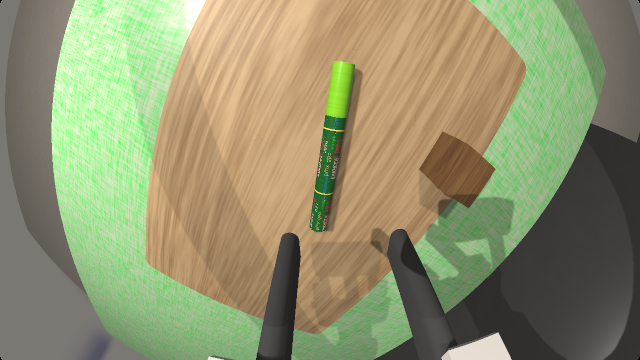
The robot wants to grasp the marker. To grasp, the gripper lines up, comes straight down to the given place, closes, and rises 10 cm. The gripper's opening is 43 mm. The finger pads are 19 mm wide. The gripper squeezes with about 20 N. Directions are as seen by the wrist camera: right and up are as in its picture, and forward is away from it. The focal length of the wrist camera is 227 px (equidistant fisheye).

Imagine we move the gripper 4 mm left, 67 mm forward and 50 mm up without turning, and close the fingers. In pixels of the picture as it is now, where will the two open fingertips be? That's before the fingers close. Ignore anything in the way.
(302, 157) and (357, 156)

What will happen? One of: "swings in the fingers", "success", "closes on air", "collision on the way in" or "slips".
slips
